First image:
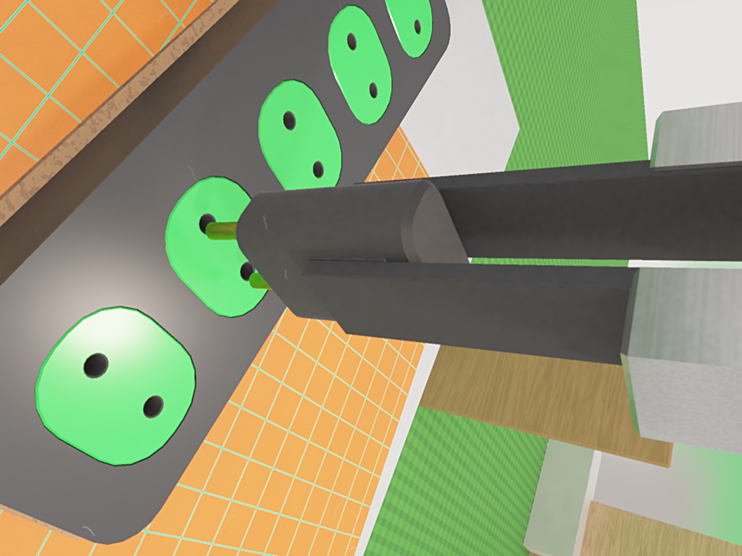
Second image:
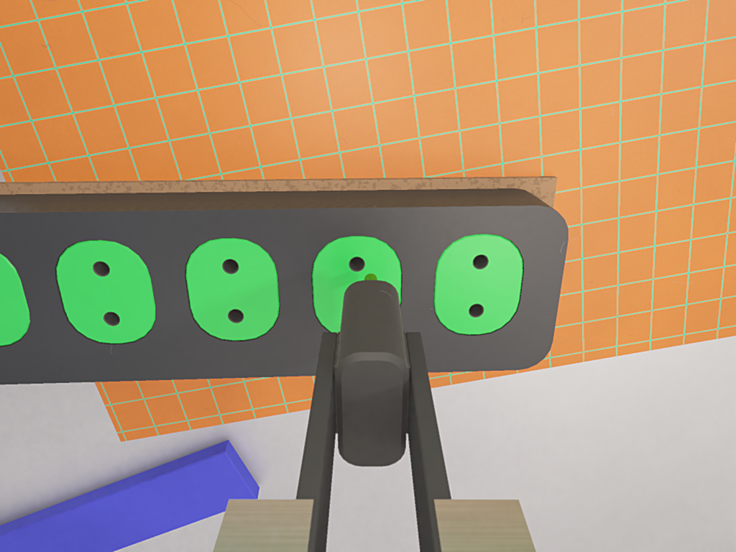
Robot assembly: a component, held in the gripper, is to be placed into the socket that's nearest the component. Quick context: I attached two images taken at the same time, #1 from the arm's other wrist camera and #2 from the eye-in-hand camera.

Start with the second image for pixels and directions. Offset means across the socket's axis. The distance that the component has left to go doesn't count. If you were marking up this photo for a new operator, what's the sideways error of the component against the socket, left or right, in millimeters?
Right, 4.2 mm
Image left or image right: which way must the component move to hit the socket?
Image left
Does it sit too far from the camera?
Yes.
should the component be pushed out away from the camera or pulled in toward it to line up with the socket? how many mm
pulled in toward the camera, 2.7 mm
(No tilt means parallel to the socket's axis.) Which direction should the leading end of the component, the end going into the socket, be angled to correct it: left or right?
left
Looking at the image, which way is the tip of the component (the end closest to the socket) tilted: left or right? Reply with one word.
right
